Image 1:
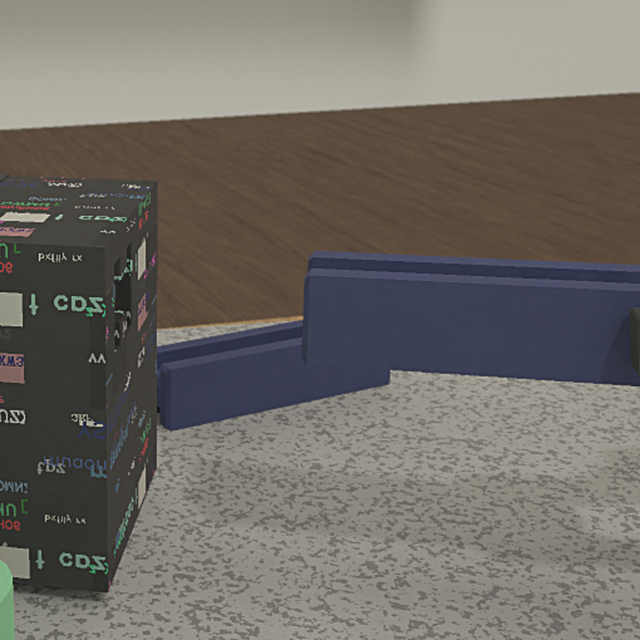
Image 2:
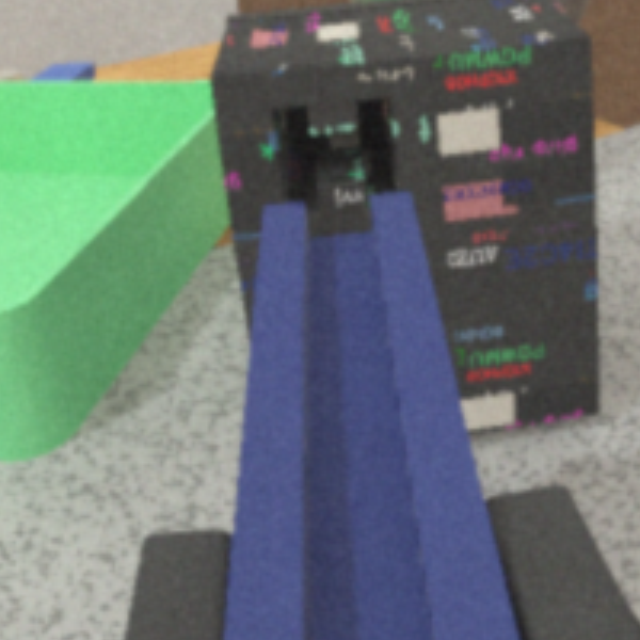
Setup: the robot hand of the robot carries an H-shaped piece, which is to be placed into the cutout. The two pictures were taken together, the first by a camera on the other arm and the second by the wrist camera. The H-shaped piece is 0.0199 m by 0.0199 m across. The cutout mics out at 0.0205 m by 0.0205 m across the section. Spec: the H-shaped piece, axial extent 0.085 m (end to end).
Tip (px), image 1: (305, 306)
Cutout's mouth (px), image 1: (123, 297)
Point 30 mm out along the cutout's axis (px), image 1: (257, 304)
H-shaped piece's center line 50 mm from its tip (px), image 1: (548, 319)
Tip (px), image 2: (344, 259)
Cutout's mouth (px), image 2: (337, 158)
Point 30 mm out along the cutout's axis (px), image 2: (343, 229)
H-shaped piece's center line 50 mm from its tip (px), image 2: (361, 482)
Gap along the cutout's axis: 40 mm
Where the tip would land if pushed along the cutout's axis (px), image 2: (336, 157)
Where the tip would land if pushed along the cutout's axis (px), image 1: (123, 296)
